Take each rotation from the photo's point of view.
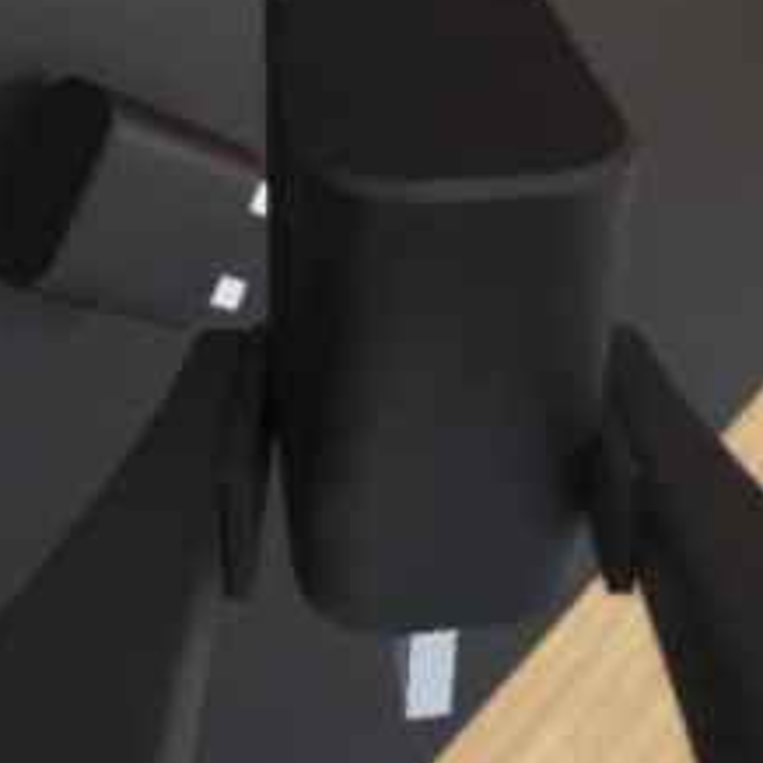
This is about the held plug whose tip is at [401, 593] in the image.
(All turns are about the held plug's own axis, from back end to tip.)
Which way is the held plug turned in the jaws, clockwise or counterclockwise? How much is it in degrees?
8° counterclockwise
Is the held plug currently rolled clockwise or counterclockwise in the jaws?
Counterclockwise
